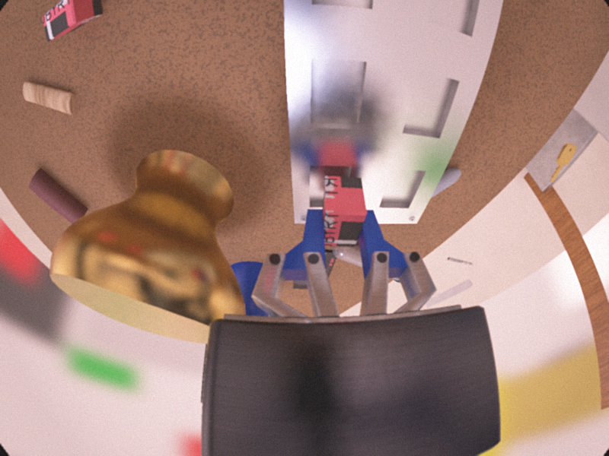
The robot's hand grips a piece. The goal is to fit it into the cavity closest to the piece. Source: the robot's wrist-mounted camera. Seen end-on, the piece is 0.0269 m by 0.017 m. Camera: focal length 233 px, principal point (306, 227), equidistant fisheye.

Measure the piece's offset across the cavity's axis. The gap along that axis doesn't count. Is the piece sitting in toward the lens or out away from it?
out
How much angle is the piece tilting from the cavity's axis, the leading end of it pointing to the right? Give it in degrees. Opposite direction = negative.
3
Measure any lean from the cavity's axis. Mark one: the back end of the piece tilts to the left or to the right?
left
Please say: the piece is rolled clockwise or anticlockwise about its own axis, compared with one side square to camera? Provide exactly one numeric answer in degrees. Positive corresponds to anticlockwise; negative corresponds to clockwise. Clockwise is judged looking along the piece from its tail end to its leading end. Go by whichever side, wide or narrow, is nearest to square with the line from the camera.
-9
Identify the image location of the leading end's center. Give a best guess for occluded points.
(340, 195)
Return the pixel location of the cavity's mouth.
(328, 188)
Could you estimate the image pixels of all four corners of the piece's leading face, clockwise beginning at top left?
(327, 176), (358, 177), (351, 211), (324, 210)
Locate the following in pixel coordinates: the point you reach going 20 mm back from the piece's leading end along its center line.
(342, 227)
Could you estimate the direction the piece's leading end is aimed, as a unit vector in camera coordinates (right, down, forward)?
[0.04, -0.81, 0.58]
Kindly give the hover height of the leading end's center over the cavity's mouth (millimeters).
3.3 mm
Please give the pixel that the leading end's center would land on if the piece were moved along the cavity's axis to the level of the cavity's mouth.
(339, 190)
